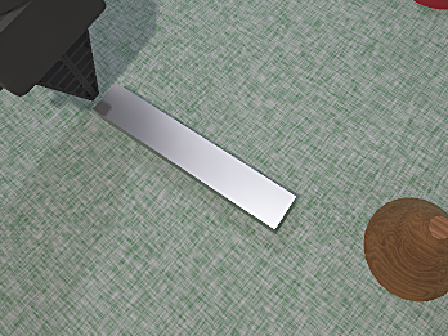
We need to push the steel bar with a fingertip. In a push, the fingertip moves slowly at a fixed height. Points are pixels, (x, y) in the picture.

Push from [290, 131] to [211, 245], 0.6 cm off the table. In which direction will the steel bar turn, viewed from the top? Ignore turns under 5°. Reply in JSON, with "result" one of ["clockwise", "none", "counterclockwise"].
{"result": "clockwise"}
